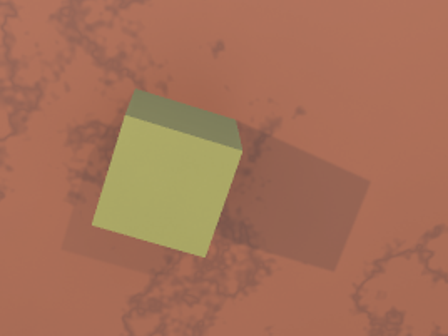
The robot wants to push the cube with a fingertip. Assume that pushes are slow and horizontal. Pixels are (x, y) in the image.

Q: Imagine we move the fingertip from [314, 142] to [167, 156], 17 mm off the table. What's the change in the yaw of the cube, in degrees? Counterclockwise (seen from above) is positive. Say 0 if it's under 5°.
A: 34
